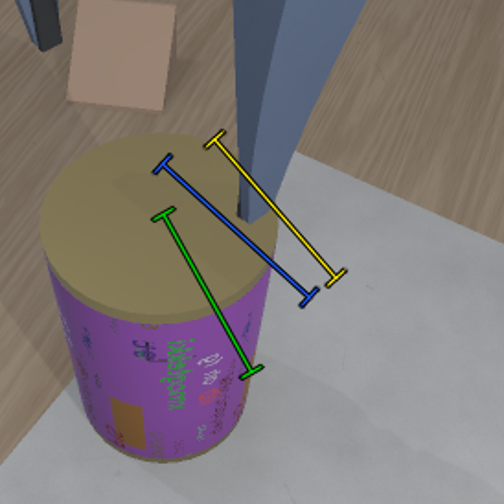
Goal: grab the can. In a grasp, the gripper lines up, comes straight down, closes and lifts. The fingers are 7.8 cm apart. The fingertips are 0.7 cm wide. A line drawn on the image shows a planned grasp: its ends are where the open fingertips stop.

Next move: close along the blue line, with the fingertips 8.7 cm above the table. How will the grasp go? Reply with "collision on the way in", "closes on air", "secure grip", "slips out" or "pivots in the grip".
slips out
